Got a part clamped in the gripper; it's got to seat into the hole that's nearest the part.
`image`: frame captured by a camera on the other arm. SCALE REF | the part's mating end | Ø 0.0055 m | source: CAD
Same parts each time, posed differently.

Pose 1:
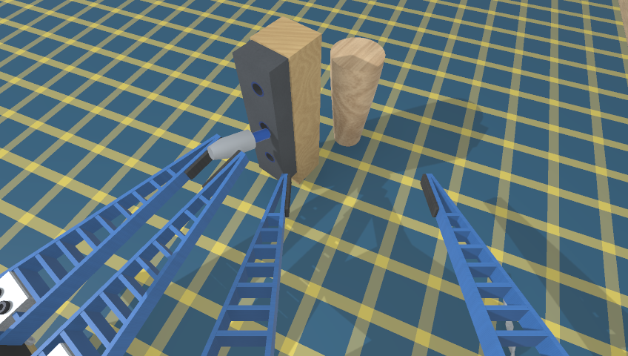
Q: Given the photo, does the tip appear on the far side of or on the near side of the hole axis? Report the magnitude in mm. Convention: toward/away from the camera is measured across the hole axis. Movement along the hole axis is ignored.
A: near side, 1 mm

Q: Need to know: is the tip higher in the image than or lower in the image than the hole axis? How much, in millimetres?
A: lower, 3 mm

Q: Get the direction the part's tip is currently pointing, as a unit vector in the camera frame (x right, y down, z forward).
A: [0.76, -0.37, 0.53]

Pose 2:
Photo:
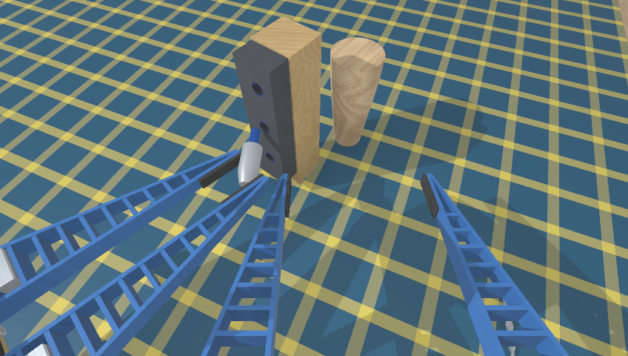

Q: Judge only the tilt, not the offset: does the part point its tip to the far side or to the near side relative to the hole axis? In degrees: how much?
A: far side, 17°

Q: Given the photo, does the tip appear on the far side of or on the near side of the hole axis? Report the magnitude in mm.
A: far side, 3 mm

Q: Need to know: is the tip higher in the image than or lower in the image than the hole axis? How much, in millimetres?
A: higher, 2 mm

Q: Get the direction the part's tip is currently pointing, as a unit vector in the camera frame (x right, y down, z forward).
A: [0.07, -0.89, 0.46]

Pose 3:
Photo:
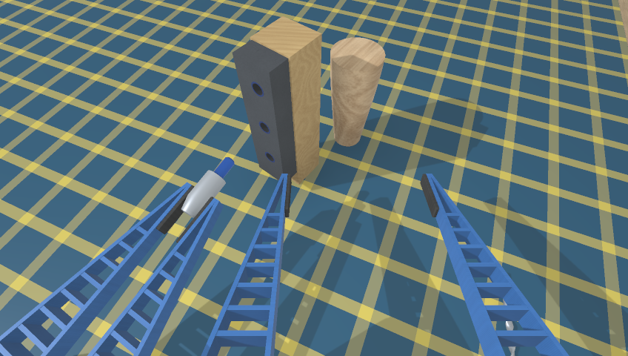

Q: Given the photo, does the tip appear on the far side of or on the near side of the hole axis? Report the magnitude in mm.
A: near side, 1 mm

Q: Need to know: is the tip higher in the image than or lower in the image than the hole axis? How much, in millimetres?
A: lower, 1 mm

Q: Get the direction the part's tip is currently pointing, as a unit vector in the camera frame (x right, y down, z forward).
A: [0.51, -0.77, 0.37]

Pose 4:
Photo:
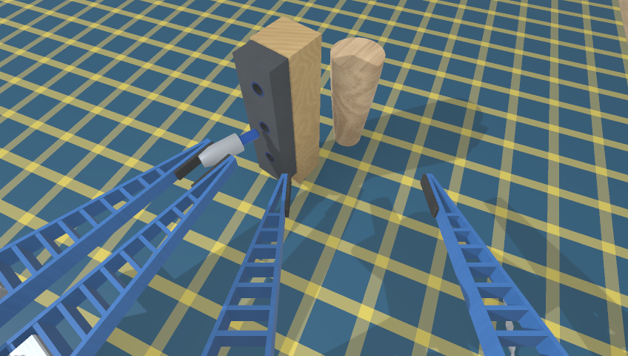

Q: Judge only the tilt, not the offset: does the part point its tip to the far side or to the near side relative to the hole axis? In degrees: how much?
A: near side, 10°

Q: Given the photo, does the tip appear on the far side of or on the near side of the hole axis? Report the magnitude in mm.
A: far side, 4 mm

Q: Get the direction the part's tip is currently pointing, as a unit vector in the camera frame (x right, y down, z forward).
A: [0.81, -0.50, 0.32]

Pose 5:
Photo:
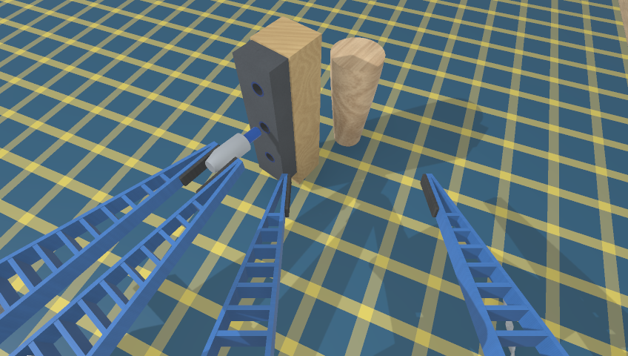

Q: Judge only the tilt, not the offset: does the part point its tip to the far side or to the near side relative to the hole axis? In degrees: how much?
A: far side, 5°

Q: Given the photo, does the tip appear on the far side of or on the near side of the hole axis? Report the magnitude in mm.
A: near side, 1 mm

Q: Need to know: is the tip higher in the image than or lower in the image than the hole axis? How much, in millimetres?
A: higher, 1 mm

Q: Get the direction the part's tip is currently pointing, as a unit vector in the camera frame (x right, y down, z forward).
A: [0.60, -0.60, 0.53]
